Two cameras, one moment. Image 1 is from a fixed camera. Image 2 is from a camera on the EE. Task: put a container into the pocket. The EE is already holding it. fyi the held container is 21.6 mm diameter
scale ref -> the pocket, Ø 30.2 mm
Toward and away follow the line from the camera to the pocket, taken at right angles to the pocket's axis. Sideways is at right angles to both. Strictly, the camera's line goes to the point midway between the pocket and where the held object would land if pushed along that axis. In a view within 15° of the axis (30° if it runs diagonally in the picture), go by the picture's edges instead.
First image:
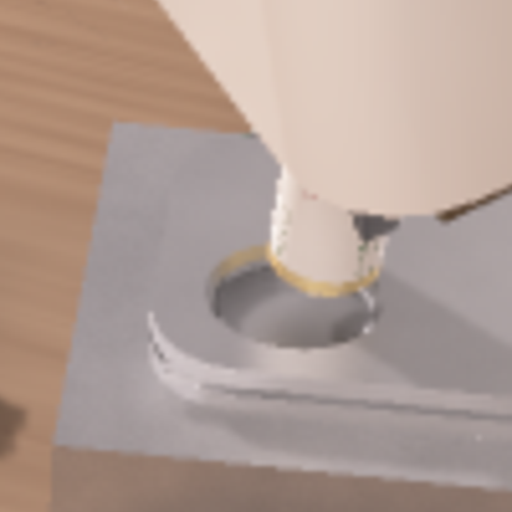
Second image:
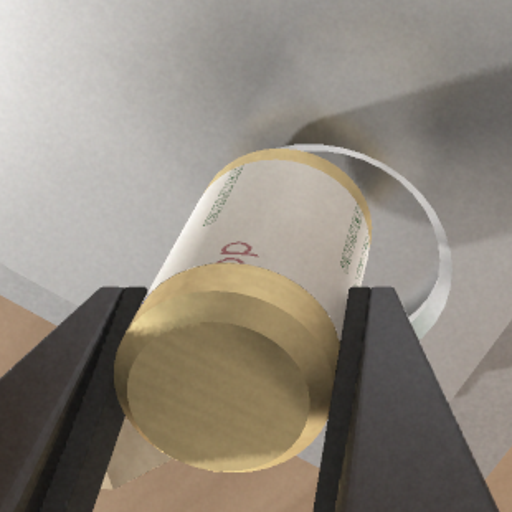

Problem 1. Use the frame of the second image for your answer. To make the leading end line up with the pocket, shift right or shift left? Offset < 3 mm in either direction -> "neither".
right

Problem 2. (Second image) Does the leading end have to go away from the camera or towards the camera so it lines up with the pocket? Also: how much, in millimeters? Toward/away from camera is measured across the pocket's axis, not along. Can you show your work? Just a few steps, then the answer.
The second image: leading end at (289, 217), pocket at (323, 260)
The first image: leading end at (323, 265), pocket at (294, 295)
Let g be the gap along the axis, d the offset away from the second image's camera, and s the offset to the right in the second image
s ≈ -6.5 mm
In the second image it looks -3.0 mm out along the axis: 0.6 g + 0.8 d + 0.03 s = -3.0
In the first image it looks 6.1 mm out along the axis: 0.81 g - 0.05 d - 0.59 s = 6.1
Solving: g = 2.5 mm, d = -5.4 mm
Answer: 5.4 mm away

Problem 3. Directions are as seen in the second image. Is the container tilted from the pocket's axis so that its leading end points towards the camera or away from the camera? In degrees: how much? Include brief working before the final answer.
If it were straight, the container would be seen about 36° from end-on
It's seen about 33° from end-on
Its rear end leans 36 - 33 = 3° towards the camera, so its leading end points away from the camera
Answer: 3° away

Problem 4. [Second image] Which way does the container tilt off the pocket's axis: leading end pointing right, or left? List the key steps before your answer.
Leading end at (289, 217)
30 mm back along its center line: (228, 373)
If it were straight, that would be at (201, 375)
The difference has a component of 23.5 px right
At about 10.05 px/mm, that's 23.5 / 10.05 = 2.3 mm
Its rear end leans asin(2.3 / 30) = 4° that way, so its leading end points left
Answer: left
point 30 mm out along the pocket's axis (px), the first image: (307, 165)
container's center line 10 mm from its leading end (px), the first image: (330, 225)
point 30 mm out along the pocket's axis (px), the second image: (248, 422)
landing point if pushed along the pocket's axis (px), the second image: (294, 207)
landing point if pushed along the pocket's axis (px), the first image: (322, 276)
